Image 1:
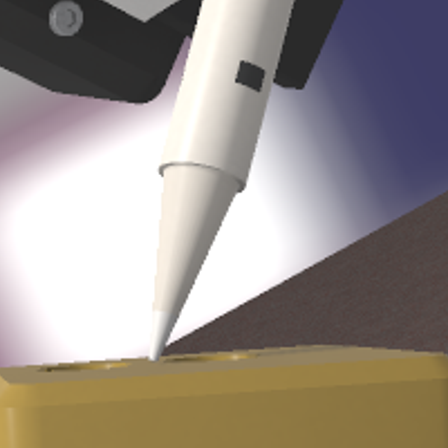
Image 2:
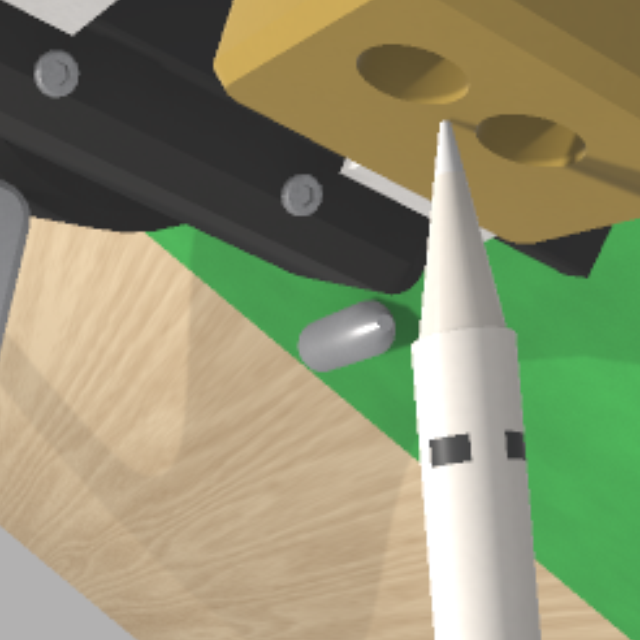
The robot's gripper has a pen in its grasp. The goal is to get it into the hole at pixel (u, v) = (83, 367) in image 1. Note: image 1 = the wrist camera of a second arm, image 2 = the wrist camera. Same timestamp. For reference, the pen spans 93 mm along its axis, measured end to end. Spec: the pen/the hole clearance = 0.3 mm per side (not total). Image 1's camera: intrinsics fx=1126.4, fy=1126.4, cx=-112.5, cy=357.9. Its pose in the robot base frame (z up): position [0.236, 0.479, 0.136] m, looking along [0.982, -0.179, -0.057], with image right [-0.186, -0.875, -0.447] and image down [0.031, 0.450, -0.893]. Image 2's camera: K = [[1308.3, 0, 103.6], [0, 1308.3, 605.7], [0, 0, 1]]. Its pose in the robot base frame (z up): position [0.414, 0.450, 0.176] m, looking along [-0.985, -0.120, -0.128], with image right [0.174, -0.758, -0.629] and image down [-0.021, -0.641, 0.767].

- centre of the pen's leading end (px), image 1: (153, 360)
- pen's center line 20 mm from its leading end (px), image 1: (212, 136)
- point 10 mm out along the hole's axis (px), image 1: (75, 251)
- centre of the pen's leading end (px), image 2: (445, 122)
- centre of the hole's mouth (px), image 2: (412, 75)
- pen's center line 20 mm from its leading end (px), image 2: (467, 391)
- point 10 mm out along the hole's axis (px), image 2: (369, 210)
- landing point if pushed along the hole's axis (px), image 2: (446, 118)
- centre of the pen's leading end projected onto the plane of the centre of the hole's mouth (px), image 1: (153, 364)
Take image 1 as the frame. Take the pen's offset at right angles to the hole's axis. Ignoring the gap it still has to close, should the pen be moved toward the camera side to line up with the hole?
No
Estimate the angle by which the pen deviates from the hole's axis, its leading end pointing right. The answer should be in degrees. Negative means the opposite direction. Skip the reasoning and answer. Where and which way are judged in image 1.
-18.1
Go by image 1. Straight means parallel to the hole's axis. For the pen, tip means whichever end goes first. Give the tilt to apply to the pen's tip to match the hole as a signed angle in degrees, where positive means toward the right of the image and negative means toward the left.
+18.1°
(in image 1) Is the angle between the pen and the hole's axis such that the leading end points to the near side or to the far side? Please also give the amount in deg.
12.4 degrees to the near side
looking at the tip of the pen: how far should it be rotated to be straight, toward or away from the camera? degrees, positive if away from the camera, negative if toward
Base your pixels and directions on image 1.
+12.4°
